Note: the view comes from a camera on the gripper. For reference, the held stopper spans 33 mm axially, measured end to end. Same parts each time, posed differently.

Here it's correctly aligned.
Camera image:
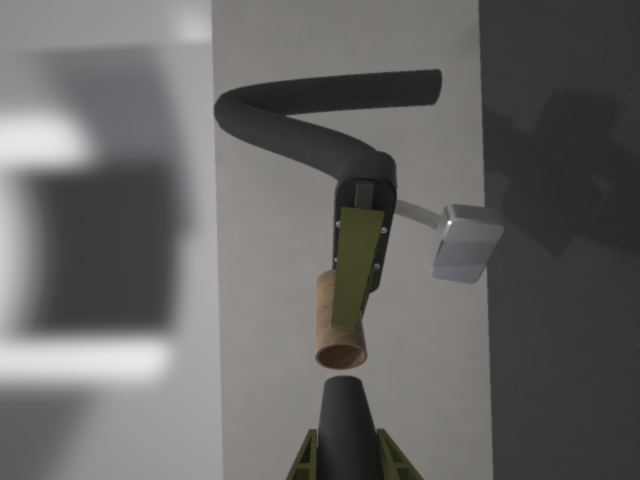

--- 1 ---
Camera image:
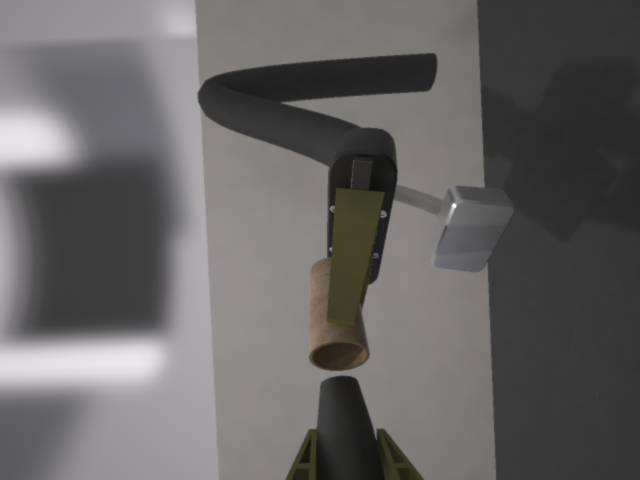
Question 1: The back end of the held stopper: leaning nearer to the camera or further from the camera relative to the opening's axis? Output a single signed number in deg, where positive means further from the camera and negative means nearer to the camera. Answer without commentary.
1
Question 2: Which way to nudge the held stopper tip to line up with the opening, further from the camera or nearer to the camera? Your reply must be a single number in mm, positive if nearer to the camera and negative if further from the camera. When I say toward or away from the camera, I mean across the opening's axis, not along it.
15.6

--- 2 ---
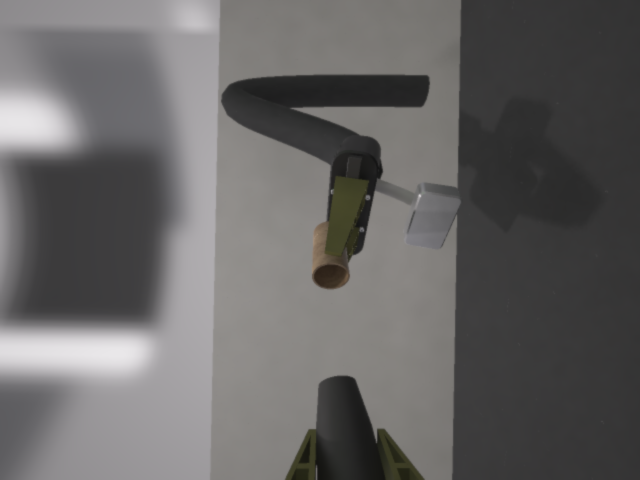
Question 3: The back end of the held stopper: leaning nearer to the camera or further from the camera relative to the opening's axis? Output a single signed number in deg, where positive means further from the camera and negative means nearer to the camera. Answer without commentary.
1
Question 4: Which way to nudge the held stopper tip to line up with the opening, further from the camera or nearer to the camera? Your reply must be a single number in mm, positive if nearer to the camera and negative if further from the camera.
-2.7

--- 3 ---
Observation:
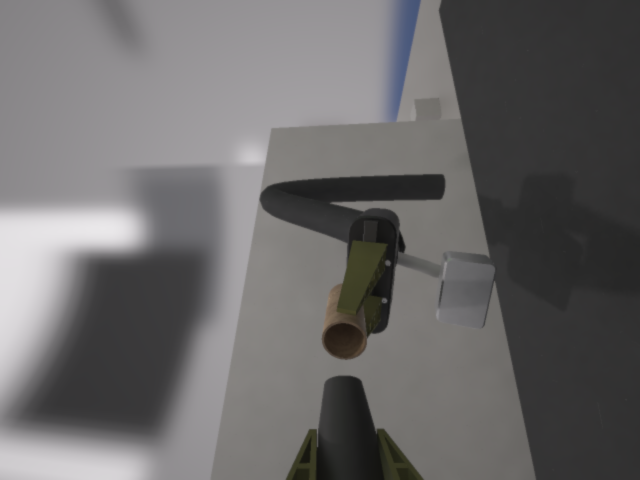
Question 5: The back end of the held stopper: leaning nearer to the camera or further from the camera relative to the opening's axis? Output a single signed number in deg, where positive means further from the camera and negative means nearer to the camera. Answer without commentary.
22
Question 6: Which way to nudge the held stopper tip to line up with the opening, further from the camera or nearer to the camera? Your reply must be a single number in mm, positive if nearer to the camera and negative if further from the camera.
-0.1

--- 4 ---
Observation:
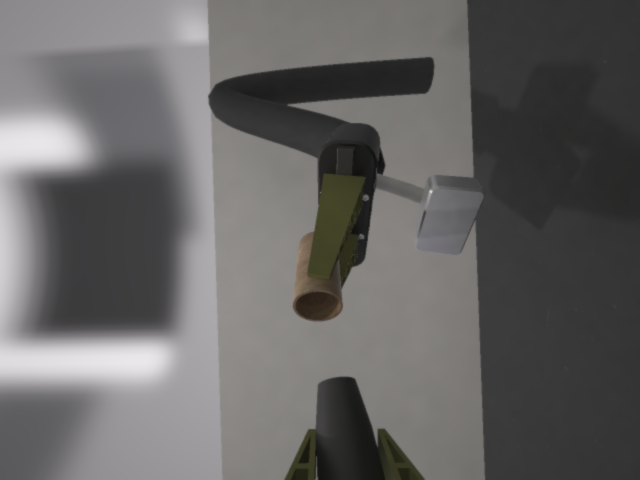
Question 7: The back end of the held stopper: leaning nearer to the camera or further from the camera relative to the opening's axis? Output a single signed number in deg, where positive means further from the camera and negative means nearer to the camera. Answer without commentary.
7
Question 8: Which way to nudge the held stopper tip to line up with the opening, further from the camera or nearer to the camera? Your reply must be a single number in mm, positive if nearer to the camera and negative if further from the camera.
13.0

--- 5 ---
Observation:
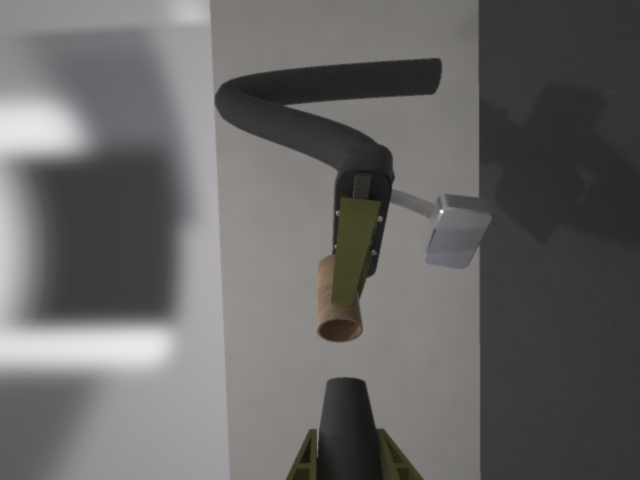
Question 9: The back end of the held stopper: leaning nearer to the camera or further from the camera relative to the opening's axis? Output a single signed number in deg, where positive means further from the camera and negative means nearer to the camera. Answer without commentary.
6
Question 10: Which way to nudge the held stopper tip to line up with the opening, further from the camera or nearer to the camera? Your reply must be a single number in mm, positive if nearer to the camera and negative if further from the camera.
-8.6

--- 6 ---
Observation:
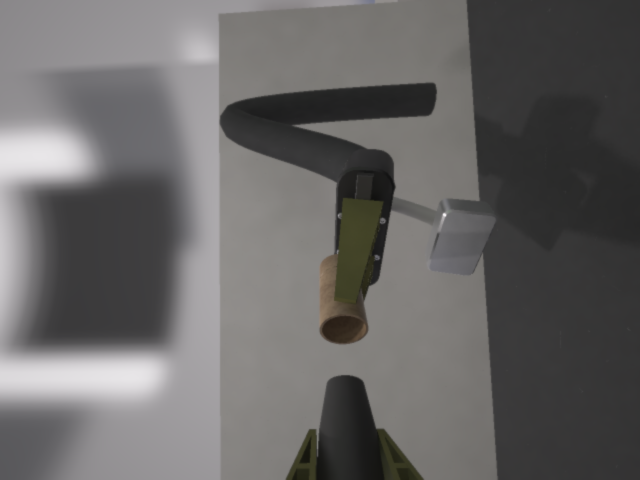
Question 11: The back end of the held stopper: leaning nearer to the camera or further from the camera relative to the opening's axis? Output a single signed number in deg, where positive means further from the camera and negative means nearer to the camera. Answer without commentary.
0
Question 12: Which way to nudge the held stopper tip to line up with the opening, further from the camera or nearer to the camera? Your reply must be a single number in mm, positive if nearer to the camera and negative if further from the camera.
5.4

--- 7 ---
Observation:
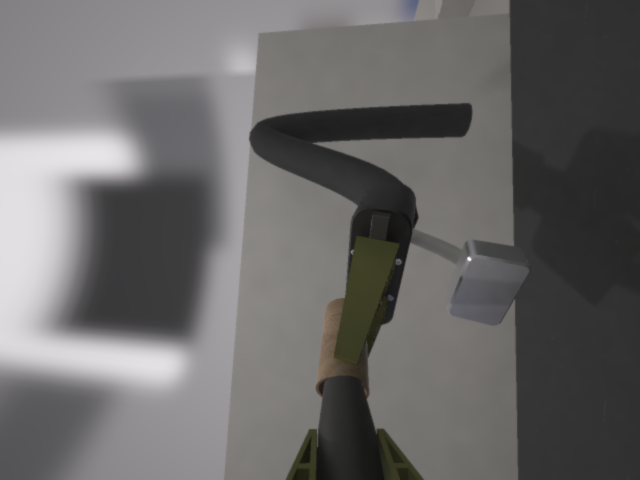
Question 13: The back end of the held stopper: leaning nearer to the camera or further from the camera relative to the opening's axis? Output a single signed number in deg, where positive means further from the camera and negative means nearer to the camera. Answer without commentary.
5
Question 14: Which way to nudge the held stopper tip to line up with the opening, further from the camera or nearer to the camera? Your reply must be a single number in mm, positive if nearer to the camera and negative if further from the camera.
-9.4
